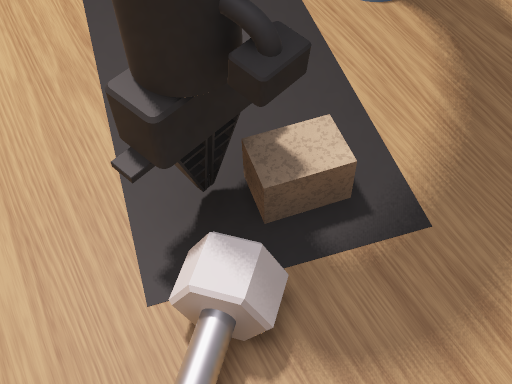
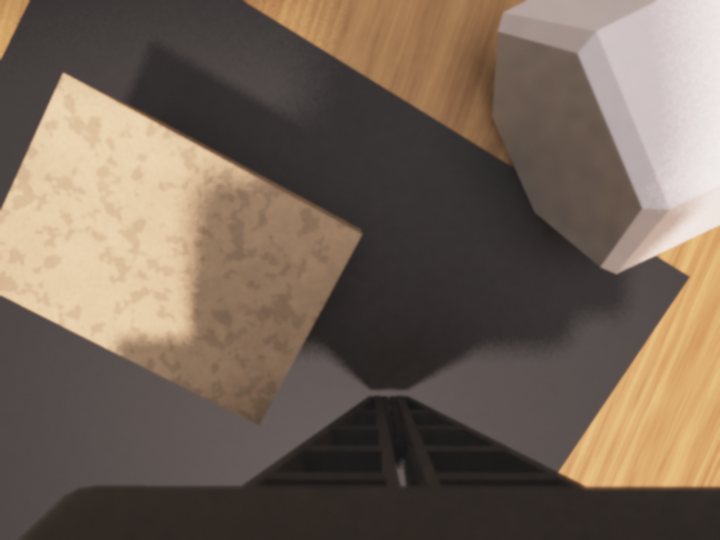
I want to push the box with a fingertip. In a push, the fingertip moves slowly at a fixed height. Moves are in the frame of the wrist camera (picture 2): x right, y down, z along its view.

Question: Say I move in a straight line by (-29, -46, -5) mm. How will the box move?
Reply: It slides, and turns counterclockwise by about 15° (seen from above).

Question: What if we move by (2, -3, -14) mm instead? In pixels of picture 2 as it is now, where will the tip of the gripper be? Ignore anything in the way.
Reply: (397, 407)
